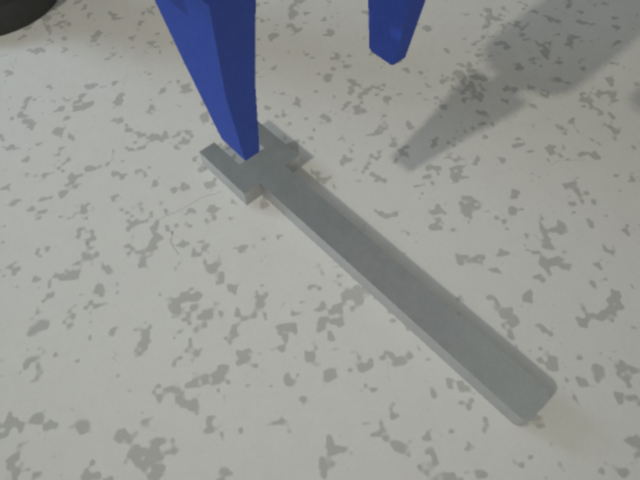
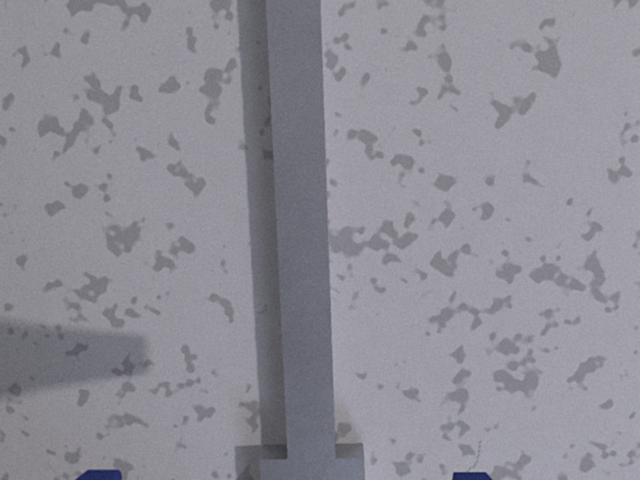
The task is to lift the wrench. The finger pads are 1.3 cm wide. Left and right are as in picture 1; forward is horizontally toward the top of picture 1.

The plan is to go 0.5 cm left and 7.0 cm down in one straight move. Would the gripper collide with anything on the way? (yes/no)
no
